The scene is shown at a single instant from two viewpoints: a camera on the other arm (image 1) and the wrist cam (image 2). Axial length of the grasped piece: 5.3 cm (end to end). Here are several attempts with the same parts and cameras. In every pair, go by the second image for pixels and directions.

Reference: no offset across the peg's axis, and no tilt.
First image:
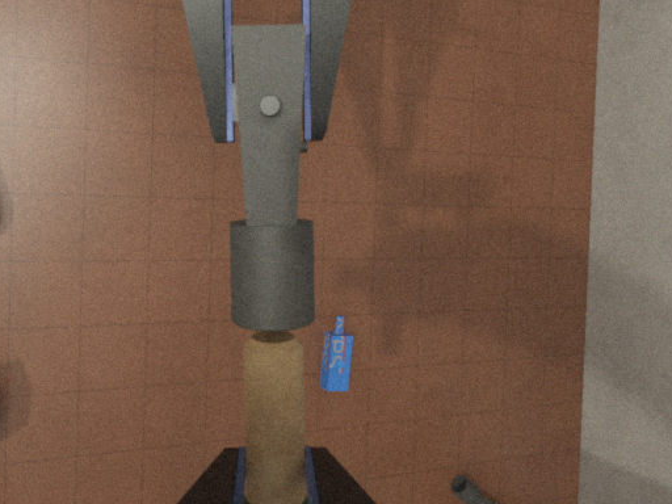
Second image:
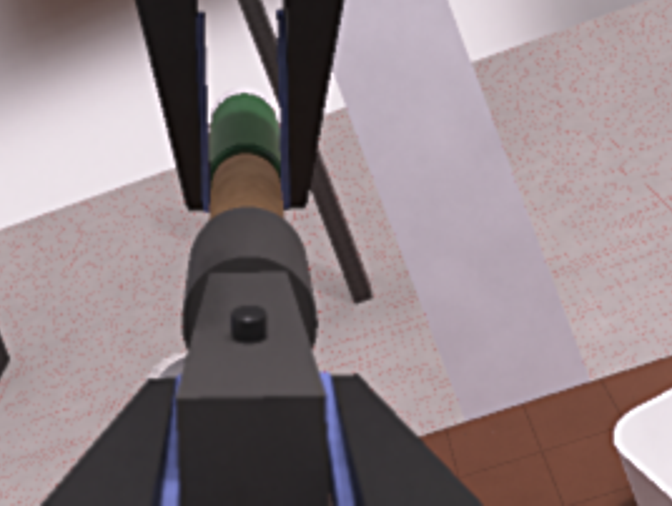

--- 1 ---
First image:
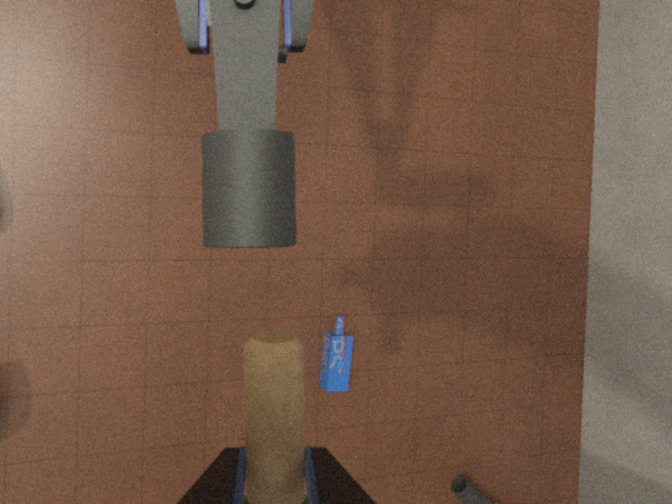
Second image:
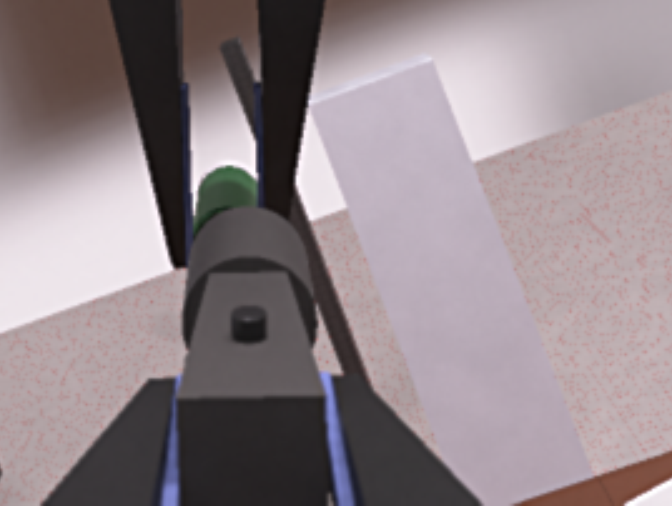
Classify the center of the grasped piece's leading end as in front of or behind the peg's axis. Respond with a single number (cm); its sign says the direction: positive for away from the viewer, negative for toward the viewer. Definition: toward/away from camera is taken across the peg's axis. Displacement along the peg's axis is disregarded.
-1.09

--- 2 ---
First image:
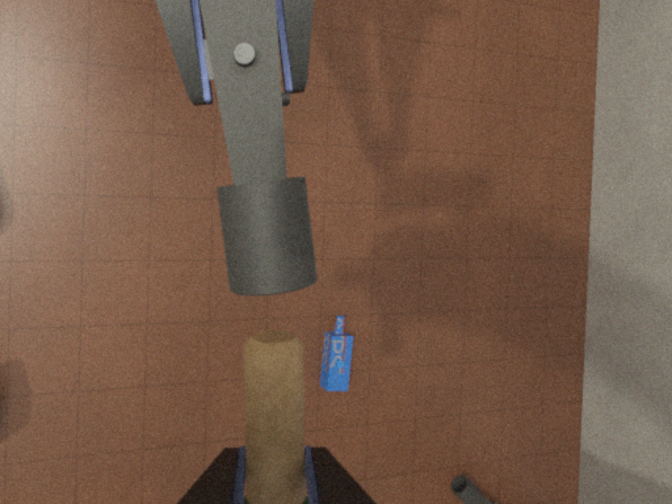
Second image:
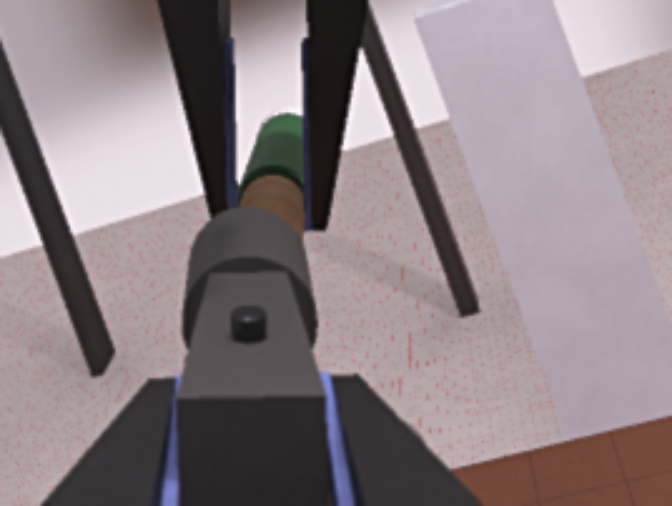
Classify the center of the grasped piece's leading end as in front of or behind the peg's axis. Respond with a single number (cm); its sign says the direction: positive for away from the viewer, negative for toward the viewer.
-0.54

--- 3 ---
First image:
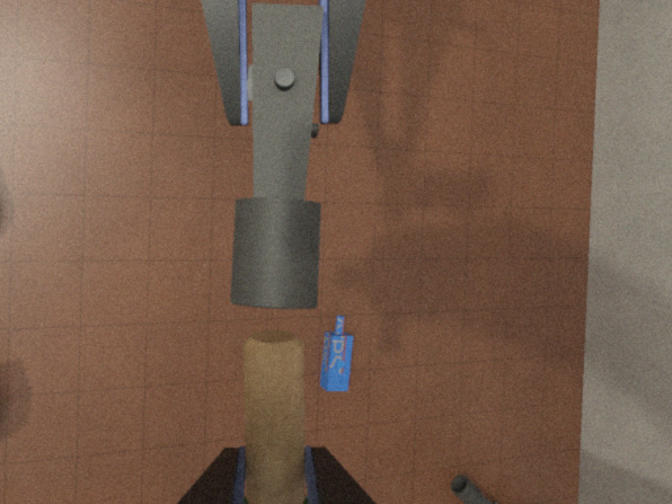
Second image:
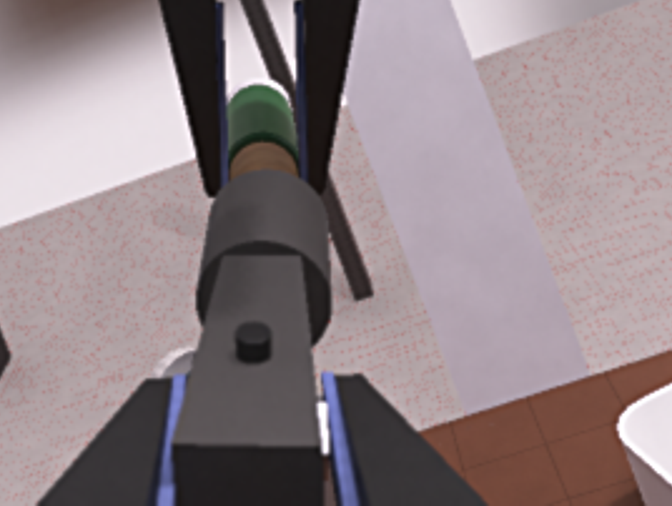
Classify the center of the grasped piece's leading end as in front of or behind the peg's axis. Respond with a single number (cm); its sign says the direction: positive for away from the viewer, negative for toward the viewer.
-0.47

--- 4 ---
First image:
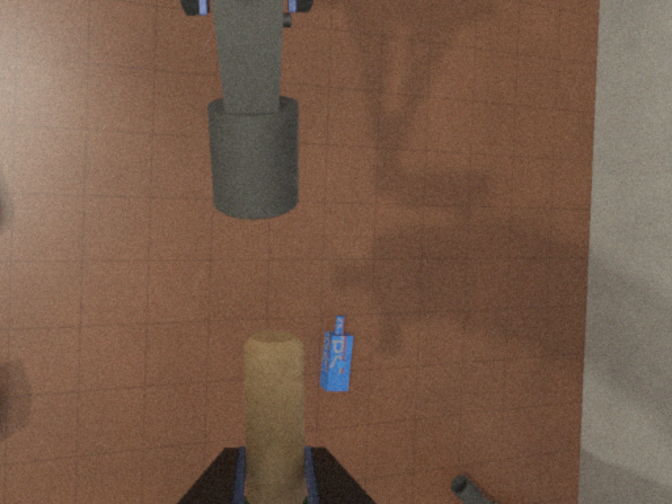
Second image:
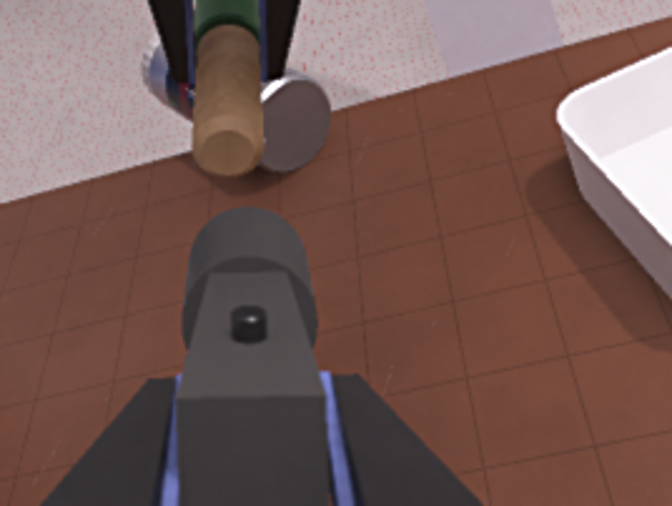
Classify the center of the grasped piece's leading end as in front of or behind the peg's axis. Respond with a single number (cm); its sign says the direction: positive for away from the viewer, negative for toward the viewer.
-0.02
